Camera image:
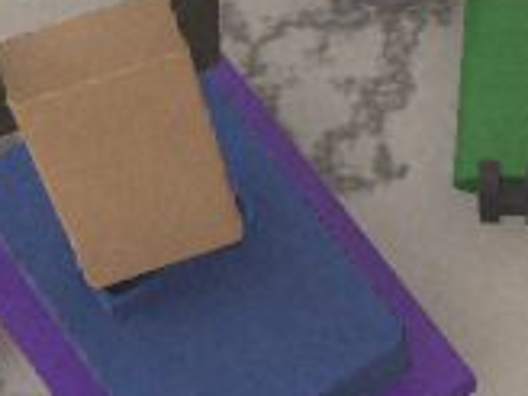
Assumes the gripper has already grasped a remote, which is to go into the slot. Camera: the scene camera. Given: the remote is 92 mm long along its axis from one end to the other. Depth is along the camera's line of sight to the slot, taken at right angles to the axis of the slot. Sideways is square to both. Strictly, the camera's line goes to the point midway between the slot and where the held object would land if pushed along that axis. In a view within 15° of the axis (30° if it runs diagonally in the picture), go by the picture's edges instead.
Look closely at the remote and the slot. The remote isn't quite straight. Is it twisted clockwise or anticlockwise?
clockwise
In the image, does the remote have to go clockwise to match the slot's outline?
No.
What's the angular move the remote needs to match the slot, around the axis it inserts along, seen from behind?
16 degrees counterclockwise
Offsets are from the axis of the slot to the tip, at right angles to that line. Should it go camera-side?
No.
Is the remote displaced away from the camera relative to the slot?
No
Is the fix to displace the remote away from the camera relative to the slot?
Yes
